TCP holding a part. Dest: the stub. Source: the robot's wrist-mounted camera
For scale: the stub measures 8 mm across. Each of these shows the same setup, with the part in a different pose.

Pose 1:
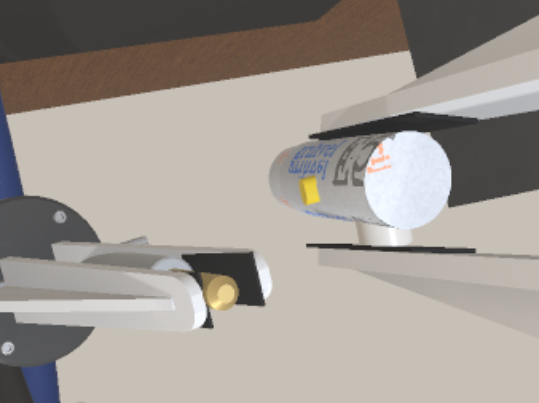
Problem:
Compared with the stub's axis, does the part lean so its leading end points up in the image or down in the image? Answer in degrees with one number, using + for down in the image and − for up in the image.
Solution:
-5
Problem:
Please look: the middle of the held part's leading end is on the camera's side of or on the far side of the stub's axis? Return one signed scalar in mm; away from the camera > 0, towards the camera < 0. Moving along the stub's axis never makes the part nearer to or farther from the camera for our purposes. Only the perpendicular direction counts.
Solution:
+17.2
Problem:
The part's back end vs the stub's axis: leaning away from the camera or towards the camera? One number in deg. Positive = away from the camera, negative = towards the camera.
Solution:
-9
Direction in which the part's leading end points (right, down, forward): [-0.26, -0.10, 0.96]

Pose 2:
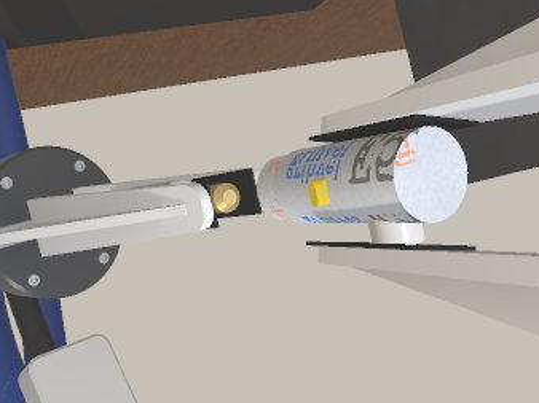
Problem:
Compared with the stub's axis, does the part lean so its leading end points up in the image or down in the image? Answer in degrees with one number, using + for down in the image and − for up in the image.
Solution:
0
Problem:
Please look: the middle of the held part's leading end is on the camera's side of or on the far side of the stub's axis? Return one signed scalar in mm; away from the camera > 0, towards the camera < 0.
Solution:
-0.8
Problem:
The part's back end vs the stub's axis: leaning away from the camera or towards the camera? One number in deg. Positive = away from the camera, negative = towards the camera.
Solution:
+1
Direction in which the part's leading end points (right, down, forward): [-0.42, -0.03, 0.91]

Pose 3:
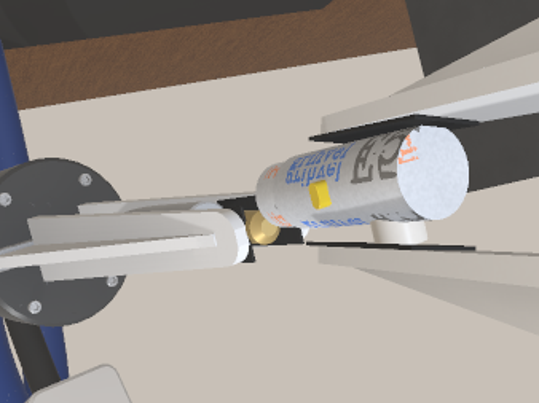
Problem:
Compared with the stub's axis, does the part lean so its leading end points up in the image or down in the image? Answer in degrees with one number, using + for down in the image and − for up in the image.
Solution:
+2
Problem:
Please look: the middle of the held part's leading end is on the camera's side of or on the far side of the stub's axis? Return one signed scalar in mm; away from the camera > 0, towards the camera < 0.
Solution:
+3.6
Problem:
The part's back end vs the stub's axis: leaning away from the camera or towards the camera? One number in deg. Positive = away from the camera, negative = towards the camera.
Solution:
+2
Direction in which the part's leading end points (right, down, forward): [-0.44, 0.02, 0.90]

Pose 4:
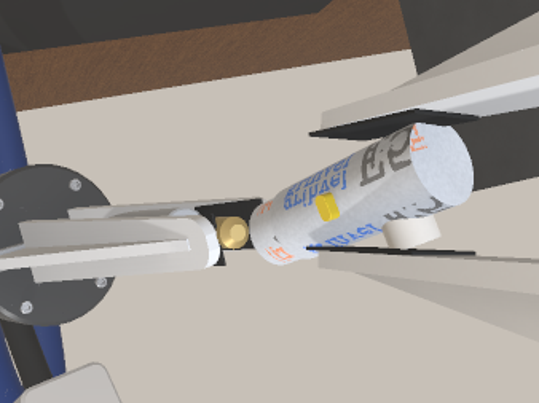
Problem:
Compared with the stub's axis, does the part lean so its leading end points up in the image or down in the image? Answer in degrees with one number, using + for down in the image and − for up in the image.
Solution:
+16
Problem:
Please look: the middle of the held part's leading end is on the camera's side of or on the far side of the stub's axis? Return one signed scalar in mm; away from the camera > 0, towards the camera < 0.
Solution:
+2.2
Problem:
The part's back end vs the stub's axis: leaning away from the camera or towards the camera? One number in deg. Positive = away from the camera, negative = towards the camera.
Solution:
+9
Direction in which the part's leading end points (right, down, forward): [-0.53, 0.26, 0.81]

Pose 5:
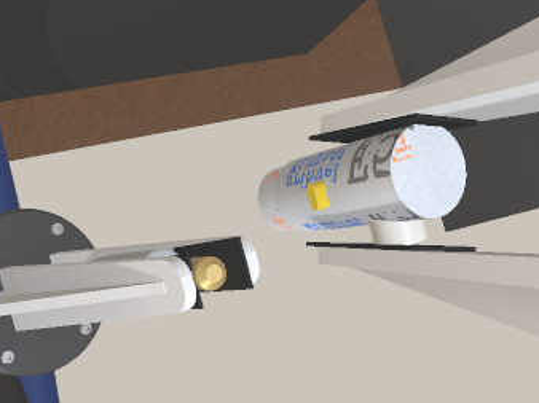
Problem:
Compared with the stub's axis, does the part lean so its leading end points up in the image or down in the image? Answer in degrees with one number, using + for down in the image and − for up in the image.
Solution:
0
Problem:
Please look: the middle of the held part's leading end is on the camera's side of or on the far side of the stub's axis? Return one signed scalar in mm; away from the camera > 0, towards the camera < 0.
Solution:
+15.8
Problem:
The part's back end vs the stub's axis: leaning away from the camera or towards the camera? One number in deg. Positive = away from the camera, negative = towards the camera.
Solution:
0
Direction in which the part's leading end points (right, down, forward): [-0.41, 0.04, 0.91]
